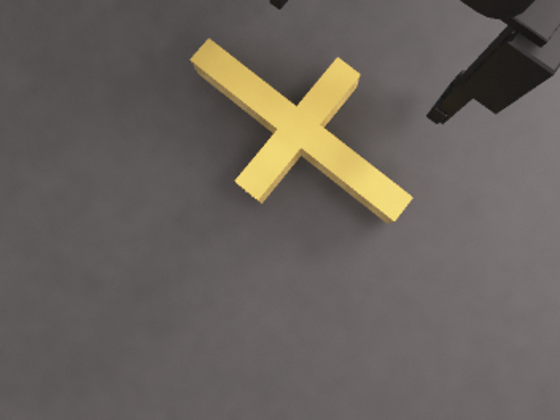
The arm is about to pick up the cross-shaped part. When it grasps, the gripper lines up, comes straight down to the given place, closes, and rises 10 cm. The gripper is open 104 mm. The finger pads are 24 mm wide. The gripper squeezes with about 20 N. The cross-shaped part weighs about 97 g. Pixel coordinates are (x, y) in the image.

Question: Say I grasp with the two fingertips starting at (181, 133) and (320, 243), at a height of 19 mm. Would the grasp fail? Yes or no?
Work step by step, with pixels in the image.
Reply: Way in: clear.
The fingers overlap it by 7 mm from their tips.
Width at the pads: 17 mm
Once gripped, the pads press on it head-on.
Weight: about 97 g
Center of mass: (298, 131), 41 mm horizontally from the middle of where it's gripped
The pads can hold that.
Answer: No
